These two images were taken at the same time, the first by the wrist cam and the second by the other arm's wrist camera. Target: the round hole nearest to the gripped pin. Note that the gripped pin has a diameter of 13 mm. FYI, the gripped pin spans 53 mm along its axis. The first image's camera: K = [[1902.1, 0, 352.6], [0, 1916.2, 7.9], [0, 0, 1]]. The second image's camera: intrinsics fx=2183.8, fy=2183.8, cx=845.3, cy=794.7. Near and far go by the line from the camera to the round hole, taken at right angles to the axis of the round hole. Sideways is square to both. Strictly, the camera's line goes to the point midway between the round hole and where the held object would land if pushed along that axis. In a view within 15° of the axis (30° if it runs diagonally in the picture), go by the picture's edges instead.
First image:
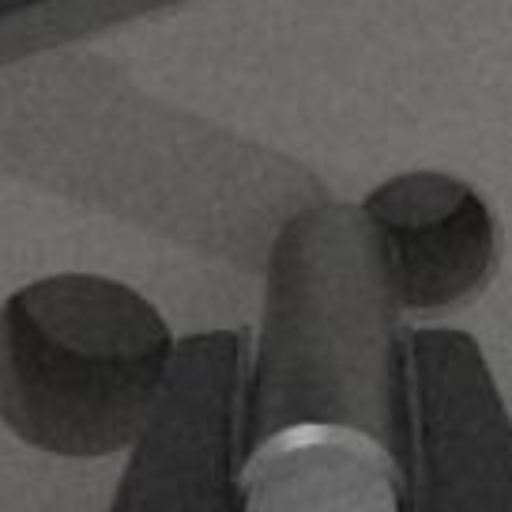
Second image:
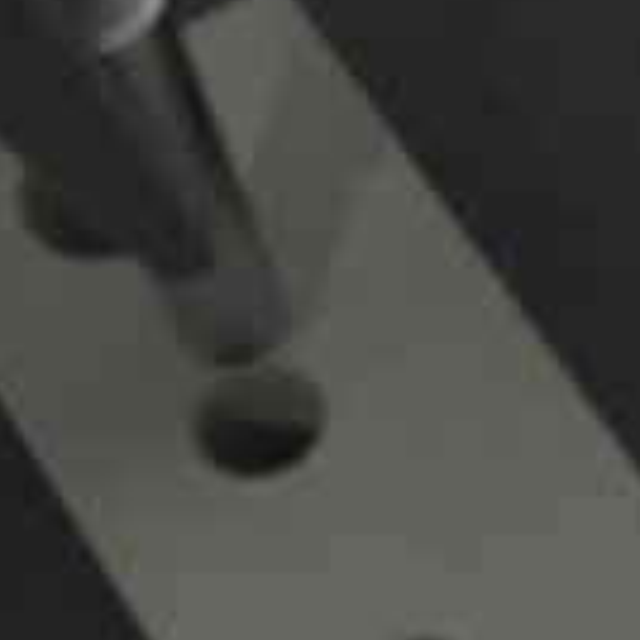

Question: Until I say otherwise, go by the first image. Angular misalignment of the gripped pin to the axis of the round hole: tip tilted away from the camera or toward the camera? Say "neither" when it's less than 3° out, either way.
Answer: neither
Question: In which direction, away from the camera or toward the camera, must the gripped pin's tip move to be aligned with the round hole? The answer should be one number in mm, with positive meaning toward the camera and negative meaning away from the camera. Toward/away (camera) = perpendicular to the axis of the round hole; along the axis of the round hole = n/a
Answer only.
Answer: -0.9
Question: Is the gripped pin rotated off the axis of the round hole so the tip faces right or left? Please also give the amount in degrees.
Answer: 1° right
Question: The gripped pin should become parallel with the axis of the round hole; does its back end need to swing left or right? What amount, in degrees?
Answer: 1° right
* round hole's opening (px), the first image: (422, 243)
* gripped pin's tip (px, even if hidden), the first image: (335, 261)
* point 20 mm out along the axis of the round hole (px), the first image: (432, 322)
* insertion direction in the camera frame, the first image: [-0.01, -0.24, 0.97]
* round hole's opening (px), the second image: (256, 416)
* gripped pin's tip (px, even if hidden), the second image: (235, 324)
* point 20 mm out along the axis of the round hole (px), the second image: (206, 318)
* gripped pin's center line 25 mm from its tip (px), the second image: (173, 183)
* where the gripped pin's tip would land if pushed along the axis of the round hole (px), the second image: (248, 350)
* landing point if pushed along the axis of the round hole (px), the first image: (334, 241)
